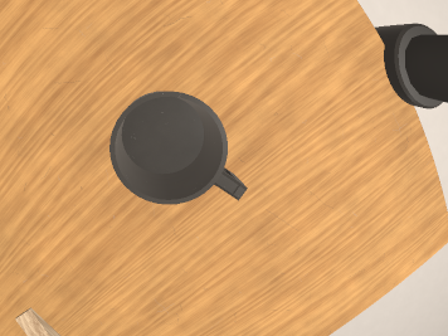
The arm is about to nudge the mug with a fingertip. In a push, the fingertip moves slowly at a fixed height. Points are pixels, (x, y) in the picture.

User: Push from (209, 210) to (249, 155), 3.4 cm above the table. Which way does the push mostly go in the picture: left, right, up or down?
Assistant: up

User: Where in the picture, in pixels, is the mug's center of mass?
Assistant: (171, 143)

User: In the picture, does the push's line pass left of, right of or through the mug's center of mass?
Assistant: Right of it

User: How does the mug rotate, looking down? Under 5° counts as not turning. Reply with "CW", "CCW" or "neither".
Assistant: CCW
